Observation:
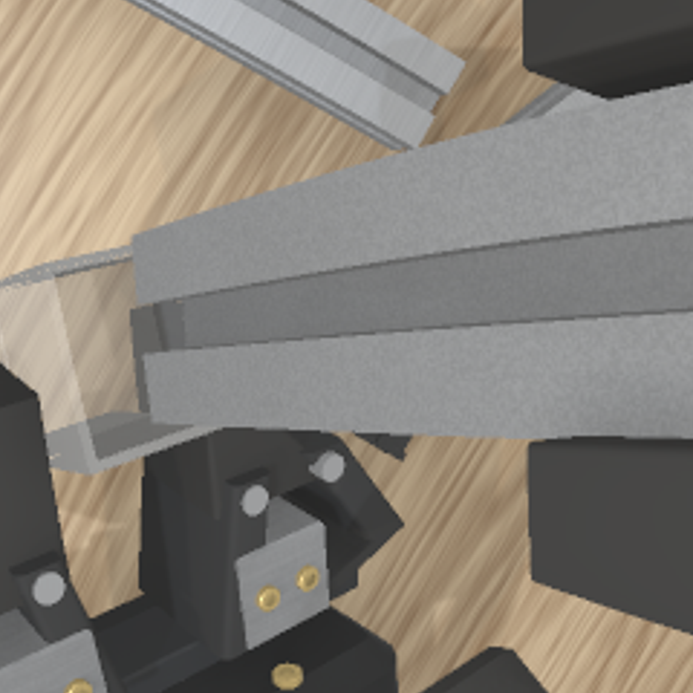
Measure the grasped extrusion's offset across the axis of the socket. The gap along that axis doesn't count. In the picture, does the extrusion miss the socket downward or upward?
It misses upward in the picture.

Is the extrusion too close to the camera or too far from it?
Too far

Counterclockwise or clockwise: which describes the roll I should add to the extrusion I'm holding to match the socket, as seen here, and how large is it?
Counterclockwise, 7°.
